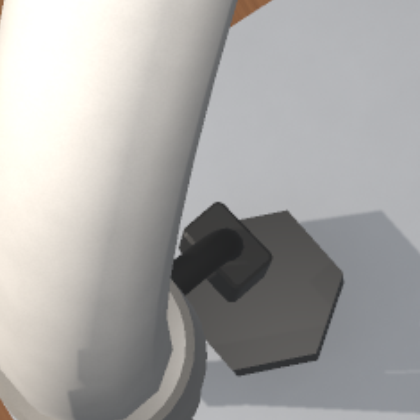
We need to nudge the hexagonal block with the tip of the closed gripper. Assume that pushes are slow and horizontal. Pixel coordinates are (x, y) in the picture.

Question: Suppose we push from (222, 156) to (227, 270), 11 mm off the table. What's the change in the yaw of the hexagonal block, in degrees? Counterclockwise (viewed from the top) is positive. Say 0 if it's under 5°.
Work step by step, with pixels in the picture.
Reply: In the picture, it goes mostly down.
The center of mass is at (262, 294).
The push's line passes left of the center of mass.
Pushing down, left of the center of mass, turns it counterclockwise.
Answer: 21
